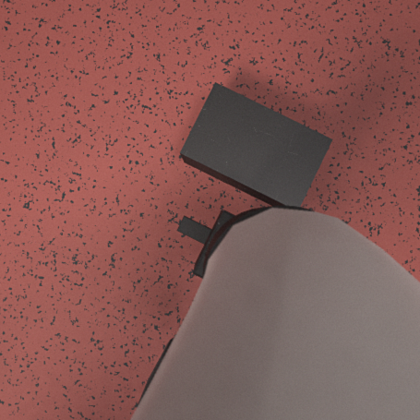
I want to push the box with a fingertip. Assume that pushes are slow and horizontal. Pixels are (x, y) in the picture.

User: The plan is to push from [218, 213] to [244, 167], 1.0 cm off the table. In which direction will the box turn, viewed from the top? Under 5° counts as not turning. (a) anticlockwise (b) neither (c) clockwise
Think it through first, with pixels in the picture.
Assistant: In the picture, it goes mostly up.
The center of mass is at [252, 151]. Projected to the push's height, it's at [249, 155].
The push's line passes through the center of mass.
Pushing up, through the center of mass, slides it with almost no turn.
Answer: b
